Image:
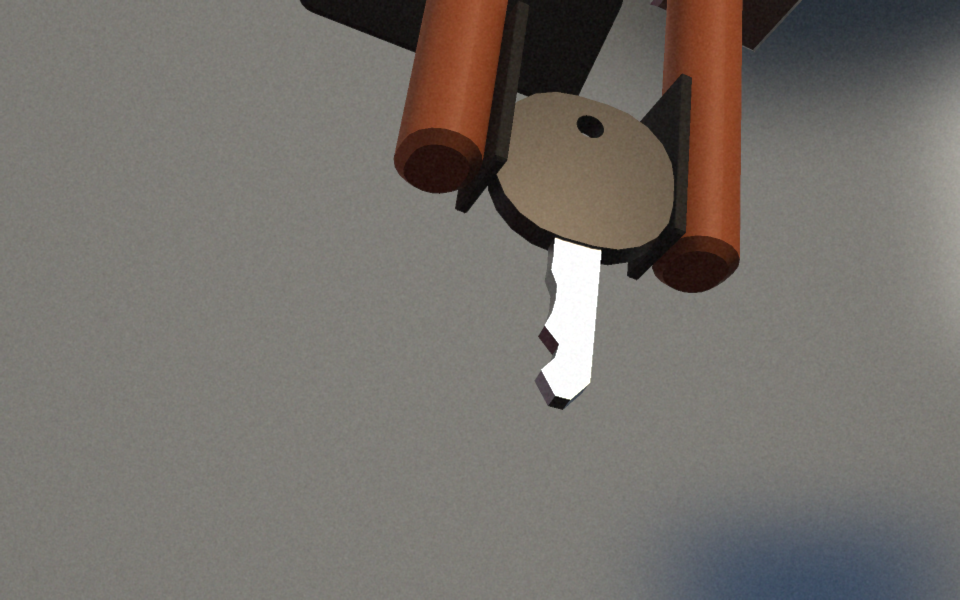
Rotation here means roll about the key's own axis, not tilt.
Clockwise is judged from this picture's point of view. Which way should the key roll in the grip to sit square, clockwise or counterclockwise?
clockwise
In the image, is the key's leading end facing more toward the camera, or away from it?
toward
